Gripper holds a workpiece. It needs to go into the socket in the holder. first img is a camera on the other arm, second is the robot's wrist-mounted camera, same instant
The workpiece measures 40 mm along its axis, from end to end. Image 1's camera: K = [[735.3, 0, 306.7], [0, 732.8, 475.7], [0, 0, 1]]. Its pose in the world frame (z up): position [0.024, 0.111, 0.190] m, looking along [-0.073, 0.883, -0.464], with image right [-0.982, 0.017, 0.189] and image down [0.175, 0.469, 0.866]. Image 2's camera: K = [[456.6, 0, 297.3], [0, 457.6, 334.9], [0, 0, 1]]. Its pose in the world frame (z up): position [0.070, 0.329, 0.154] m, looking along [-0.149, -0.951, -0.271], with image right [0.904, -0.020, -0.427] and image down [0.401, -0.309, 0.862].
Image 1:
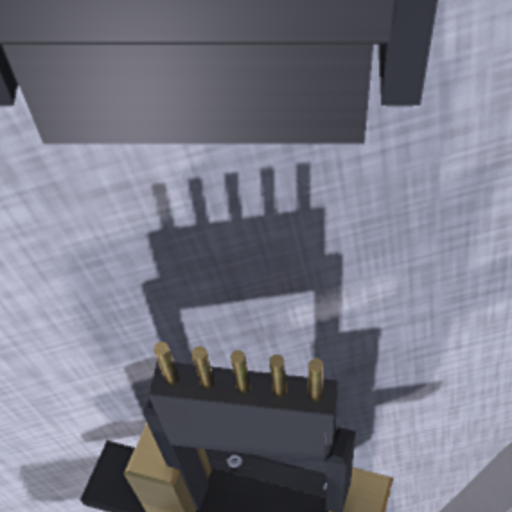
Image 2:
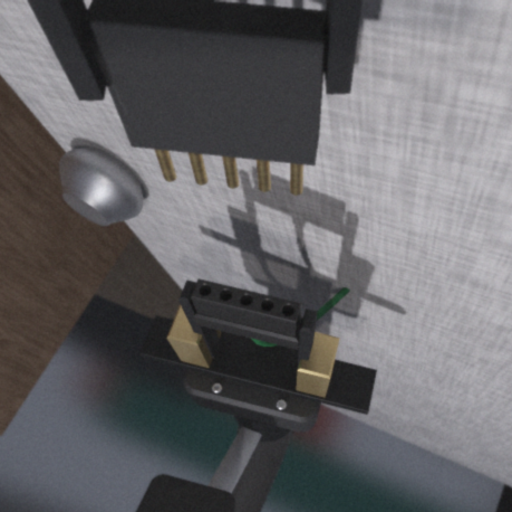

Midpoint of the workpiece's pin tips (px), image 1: (237, 356)
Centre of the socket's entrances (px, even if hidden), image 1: (206, 122)
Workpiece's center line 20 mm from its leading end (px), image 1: (246, 401)
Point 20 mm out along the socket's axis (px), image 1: (222, 230)
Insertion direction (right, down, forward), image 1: [0.00, -0.39, -0.92]
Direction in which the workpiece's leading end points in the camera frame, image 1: [-0.01, -0.37, -0.93]
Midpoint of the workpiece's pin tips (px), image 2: (233, 183)
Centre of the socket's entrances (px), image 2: (246, 299)
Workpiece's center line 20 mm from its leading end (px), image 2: (222, 116)
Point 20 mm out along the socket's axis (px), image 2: (241, 271)
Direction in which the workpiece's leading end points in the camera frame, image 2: [-0.02, 0.41, 0.91]
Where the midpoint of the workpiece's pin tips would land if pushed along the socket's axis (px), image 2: (251, 295)
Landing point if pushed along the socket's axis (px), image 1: (197, 109)
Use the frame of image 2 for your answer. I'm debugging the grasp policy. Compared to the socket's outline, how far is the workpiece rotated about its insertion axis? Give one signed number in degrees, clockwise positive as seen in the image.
-7.5°
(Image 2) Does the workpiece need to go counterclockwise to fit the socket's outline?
No
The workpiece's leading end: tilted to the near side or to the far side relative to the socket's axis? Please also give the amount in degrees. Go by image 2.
1.4 deg to the near side
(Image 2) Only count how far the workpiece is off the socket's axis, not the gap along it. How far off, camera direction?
1.5 mm too far from the camera.
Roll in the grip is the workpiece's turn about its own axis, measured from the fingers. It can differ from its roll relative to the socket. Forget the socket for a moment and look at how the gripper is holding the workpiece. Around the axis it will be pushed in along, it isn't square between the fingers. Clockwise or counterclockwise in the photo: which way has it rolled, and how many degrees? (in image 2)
clockwise, 8.9 degrees
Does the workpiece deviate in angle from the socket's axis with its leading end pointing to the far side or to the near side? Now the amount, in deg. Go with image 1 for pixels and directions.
1.2 deg to the near side
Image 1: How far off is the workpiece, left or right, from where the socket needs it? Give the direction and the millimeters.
0.8 mm left
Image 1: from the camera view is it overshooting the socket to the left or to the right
to the left
